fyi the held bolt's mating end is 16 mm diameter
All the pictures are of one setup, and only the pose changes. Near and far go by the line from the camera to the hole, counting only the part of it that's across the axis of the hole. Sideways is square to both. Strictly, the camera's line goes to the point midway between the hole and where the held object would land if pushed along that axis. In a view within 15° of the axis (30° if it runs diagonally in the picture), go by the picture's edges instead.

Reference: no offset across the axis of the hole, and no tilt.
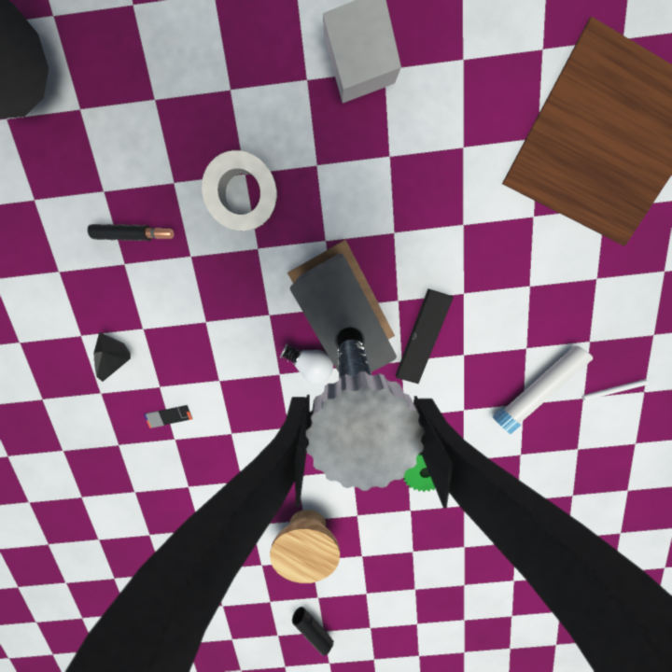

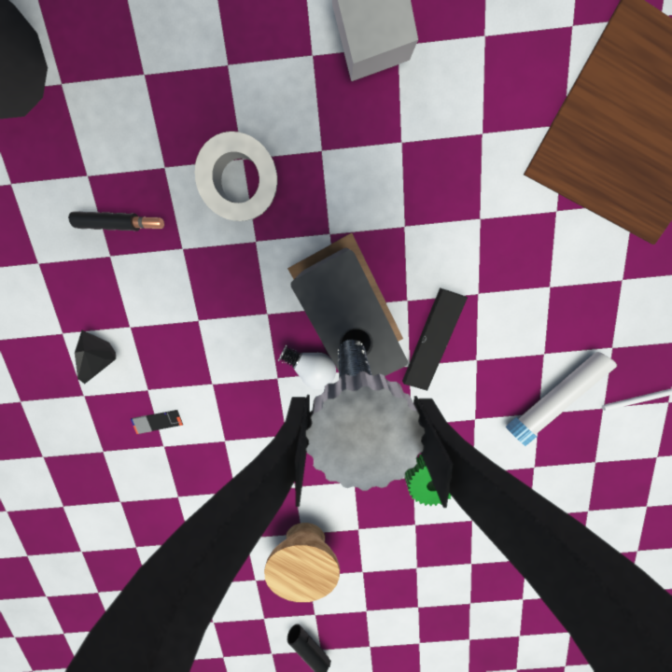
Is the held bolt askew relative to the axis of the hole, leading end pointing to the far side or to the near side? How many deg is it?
0.0°

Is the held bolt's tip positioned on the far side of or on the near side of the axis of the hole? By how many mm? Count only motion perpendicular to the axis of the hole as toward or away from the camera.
4.0 mm to the far side

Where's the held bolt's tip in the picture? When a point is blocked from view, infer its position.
(351, 351)

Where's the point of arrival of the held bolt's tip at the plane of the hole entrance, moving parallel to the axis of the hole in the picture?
(351, 351)

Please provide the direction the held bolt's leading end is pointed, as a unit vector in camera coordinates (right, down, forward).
[0.00, -0.28, 0.96]

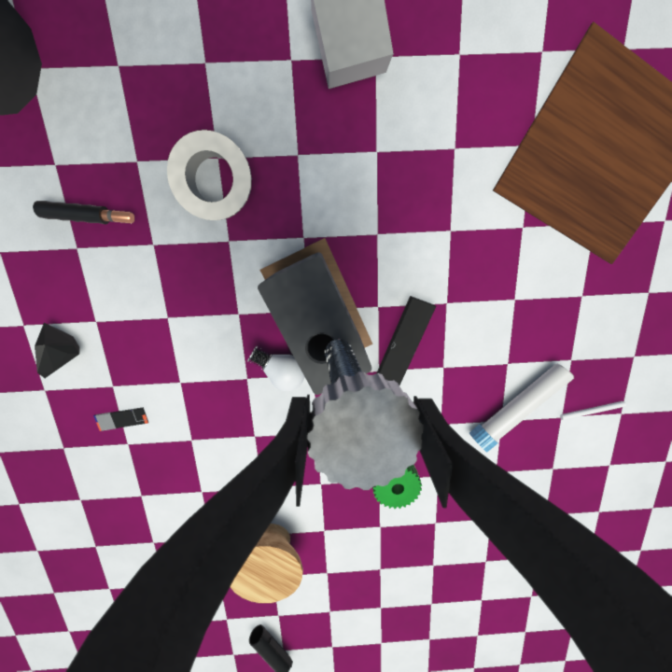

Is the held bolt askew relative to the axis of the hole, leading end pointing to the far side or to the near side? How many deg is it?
0.3° to the near side

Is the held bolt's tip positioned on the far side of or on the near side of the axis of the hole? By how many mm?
1.5 mm to the far side

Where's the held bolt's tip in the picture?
(338, 351)

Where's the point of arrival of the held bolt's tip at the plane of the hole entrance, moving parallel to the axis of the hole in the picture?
(338, 349)

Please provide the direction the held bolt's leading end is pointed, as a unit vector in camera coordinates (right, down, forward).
[-0.10, -0.28, 0.95]

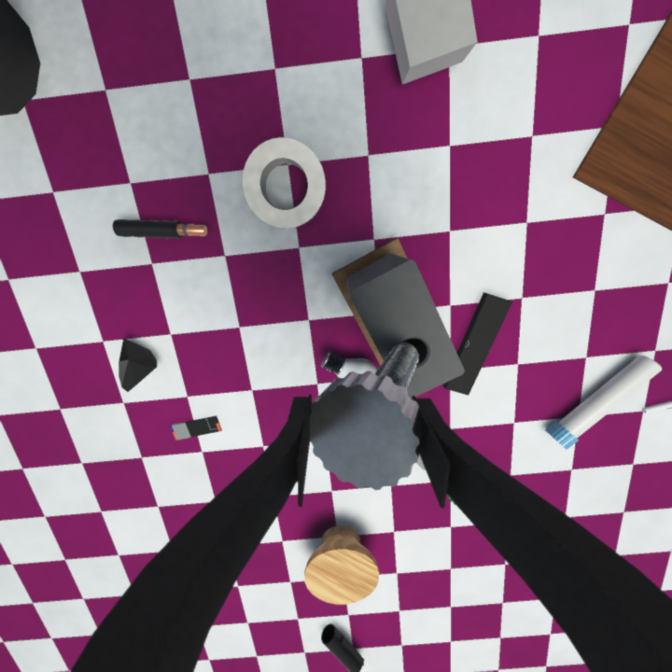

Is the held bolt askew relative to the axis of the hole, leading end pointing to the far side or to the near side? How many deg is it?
13.1° to the far side

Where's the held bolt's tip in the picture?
(404, 355)

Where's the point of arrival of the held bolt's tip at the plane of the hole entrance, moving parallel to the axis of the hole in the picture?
(403, 353)

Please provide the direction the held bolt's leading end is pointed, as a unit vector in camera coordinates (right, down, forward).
[0.36, -0.25, 0.90]

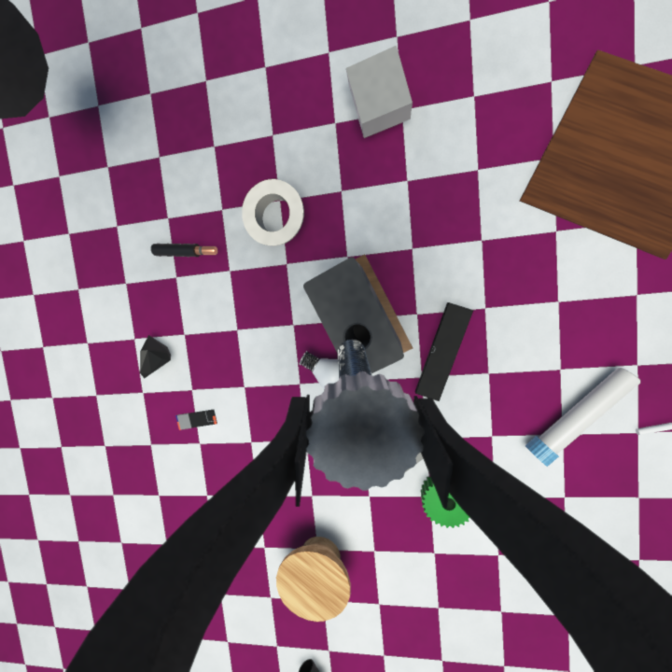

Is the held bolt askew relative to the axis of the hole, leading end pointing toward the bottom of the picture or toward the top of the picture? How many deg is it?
9.9° up

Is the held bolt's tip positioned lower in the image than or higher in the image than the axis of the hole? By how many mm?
5.2 mm lower

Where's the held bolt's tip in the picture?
(351, 351)

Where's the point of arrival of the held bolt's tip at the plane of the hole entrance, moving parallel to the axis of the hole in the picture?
(356, 344)

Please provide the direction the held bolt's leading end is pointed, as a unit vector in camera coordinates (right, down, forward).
[0.00, -0.28, 0.96]

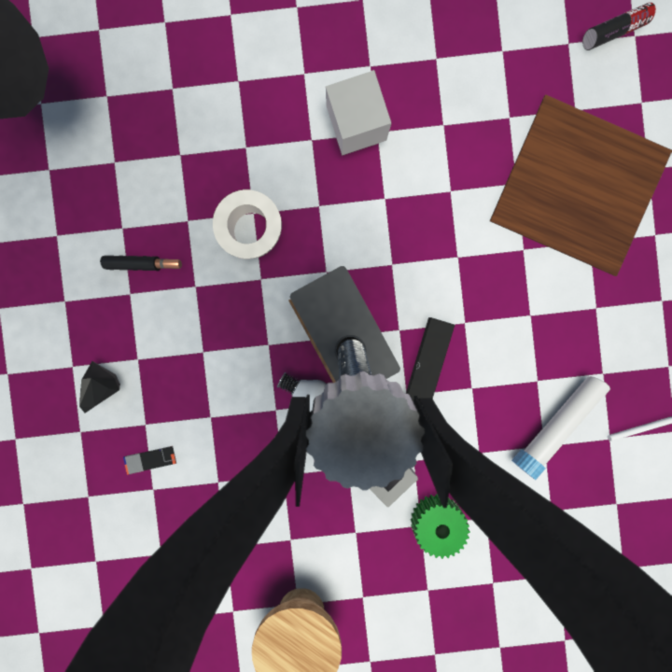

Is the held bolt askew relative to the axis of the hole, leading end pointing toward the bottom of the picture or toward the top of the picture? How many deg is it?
15.7° up

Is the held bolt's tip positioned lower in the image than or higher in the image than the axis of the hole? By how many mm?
0.1 mm lower

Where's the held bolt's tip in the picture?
(351, 351)

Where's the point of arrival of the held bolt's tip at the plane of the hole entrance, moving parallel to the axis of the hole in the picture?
(350, 350)

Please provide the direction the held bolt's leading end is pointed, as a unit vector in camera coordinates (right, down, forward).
[0.00, -0.28, 0.96]

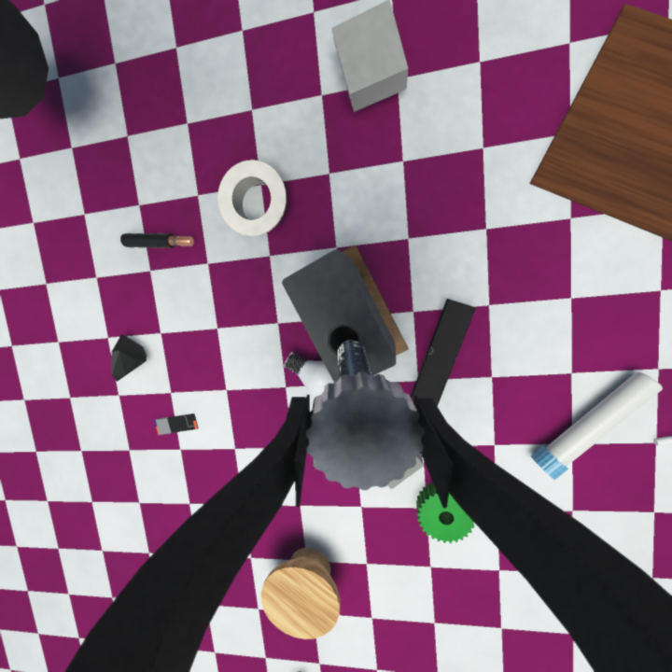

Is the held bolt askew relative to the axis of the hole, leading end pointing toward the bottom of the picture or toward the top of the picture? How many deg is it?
7.9° up

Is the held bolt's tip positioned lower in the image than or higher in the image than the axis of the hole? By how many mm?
5.9 mm lower

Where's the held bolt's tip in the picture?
(351, 351)

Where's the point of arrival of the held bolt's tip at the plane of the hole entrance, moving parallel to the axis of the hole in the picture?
(352, 351)

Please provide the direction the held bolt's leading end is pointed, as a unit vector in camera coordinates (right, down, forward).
[0.00, -0.28, 0.96]

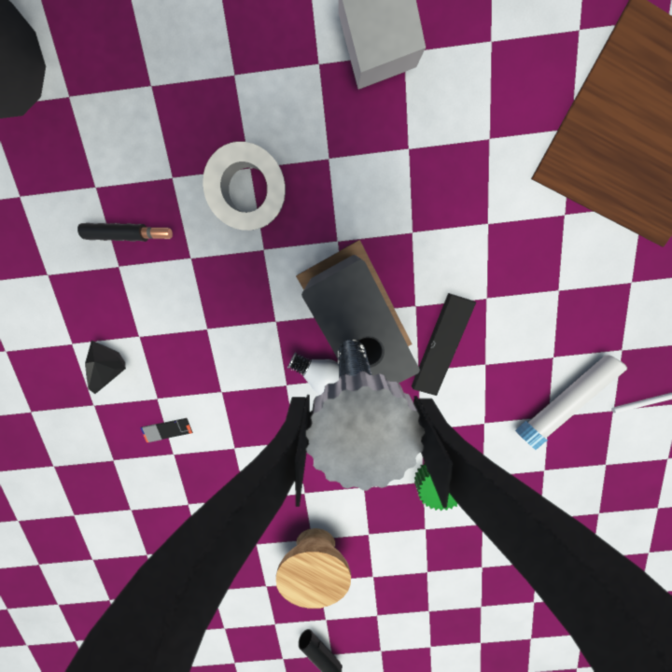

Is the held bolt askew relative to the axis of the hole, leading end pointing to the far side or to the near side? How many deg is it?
0.0°

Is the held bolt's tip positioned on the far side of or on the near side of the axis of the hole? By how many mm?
2.4 mm to the near side

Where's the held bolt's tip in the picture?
(351, 351)

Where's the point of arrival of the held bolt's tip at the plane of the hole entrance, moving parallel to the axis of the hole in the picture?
(351, 351)

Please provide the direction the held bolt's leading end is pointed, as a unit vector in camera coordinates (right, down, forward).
[0.00, -0.28, 0.96]
